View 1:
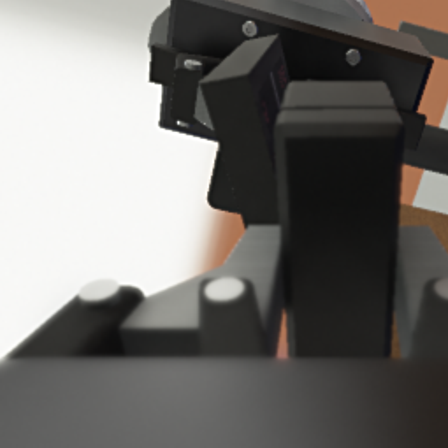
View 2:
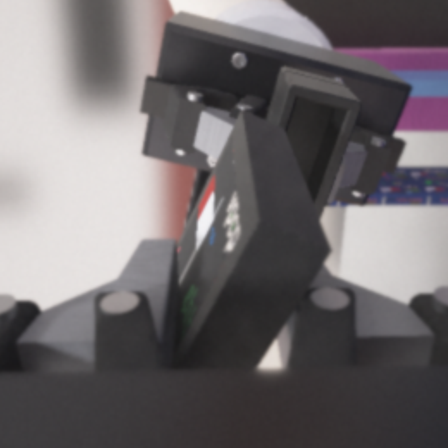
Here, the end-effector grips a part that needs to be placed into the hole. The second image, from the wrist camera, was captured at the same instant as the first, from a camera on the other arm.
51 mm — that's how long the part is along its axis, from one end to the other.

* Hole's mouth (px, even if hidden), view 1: [337, 213]
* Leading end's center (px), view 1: [253, 180]
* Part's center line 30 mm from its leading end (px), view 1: [271, 135]
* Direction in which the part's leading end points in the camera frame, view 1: [-0.02, 0.47, -0.88]
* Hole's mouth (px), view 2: [292, 195]
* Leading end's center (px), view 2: [219, 205]
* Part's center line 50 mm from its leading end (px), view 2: [219, 360]
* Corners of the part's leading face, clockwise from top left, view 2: [241, 109], [283, 128], [200, 287], [162, 273]
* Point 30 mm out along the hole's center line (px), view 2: [307, 257]
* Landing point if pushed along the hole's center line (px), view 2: [220, 186]
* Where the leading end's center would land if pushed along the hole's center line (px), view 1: [245, 204]

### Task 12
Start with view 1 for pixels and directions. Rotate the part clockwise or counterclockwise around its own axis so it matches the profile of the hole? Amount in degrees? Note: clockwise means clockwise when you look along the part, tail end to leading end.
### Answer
Counterclockwise, 11°

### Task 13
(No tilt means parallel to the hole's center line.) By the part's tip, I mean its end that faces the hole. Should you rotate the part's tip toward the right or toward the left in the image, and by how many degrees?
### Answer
Toward the right, 2°

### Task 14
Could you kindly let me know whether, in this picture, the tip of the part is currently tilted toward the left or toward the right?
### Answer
The tip is tilted toward the left.

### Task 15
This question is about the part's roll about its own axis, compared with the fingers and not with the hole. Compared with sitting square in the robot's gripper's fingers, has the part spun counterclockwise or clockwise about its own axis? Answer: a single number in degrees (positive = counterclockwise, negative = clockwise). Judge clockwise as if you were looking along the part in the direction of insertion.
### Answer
-26

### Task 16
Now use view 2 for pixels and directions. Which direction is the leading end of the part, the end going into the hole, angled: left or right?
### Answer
left

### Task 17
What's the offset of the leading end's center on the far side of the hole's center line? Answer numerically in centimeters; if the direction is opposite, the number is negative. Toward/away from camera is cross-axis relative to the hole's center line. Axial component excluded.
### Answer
-0.38
